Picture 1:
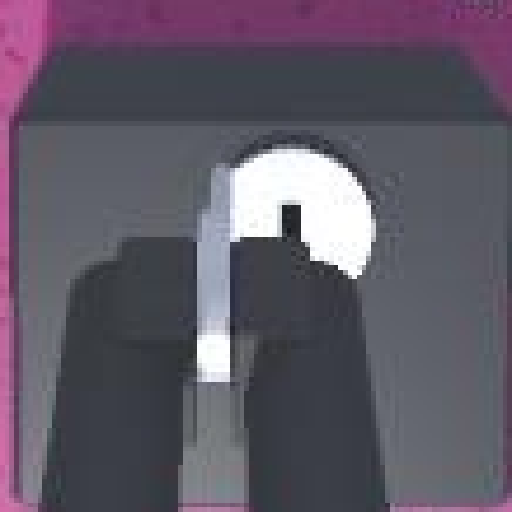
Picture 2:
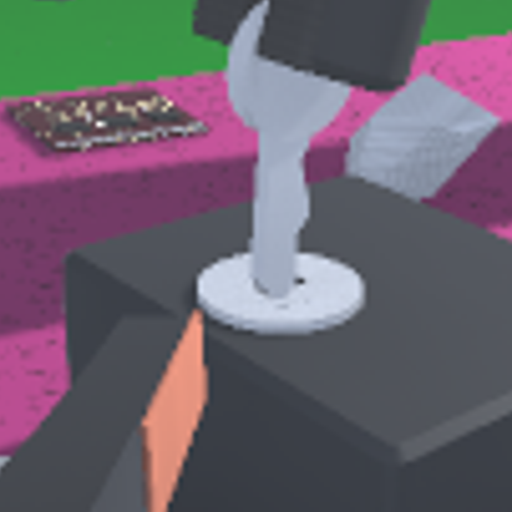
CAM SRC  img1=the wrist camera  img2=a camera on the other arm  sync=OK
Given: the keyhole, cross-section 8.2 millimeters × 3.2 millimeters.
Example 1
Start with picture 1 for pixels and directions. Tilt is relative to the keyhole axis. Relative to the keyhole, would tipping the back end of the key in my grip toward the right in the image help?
Yes
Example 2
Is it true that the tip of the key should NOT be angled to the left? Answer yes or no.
no
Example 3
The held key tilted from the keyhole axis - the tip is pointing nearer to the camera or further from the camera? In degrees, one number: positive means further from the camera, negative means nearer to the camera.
-2
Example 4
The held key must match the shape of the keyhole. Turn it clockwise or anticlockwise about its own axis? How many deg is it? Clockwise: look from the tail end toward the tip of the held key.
0°
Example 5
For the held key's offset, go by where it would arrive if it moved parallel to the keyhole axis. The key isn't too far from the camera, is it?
No, it isn't.
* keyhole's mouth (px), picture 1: [290, 229]
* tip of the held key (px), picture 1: [223, 183]
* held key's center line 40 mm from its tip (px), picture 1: [212, 332]
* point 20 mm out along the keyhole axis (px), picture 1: [300, 293]
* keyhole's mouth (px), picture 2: [280, 285]
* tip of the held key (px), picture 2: [276, 294]
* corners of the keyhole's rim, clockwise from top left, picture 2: [251, 288], [295, 274], [309, 281], [265, 296]
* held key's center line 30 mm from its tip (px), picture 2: [293, 79]
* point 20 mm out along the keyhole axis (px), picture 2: [283, 155]
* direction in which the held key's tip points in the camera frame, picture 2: [-0.10, 0.92, 0.39]
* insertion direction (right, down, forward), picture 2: [-0.05, 0.92, 0.39]
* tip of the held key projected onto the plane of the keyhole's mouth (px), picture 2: [275, 326]
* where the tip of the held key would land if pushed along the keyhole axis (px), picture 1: [223, 170]
